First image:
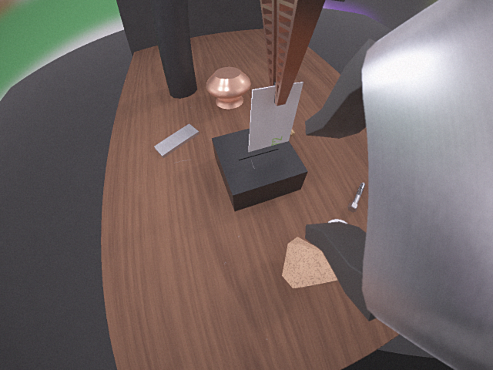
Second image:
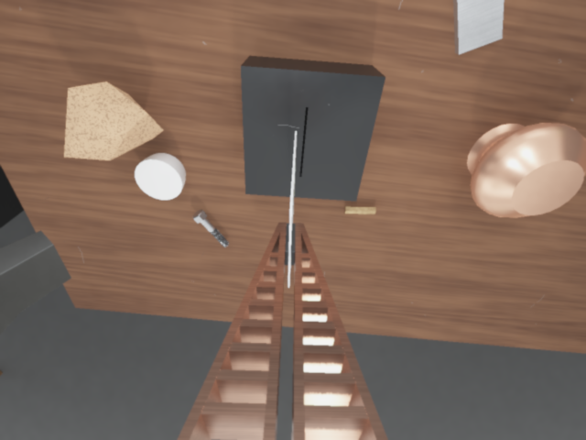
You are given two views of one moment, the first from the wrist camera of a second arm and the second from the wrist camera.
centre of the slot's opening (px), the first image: [259, 154]
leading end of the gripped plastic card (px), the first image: [269, 146]
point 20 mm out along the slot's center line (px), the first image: [259, 143]
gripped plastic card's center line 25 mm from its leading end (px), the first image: [271, 131]
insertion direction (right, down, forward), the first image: [0.01, 0.55, 0.84]
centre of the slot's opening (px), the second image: [303, 144]
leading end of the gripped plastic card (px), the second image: [294, 167]
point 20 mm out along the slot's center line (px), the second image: [303, 156]
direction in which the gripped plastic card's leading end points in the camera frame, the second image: [0.03, -0.63, 0.78]
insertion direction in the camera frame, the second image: [0.01, -0.60, 0.80]
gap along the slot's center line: 18.2 mm
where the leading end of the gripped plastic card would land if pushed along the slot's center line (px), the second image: [294, 156]
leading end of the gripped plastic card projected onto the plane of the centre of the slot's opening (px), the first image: [267, 155]
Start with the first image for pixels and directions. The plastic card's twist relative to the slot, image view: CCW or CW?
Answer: CCW
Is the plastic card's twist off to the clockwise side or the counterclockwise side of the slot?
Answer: counterclockwise
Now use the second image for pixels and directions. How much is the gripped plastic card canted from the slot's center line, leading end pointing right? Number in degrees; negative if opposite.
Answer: 1
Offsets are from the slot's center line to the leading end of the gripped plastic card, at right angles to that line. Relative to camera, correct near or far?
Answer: Near
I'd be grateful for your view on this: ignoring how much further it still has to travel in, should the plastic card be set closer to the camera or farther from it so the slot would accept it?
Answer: closer
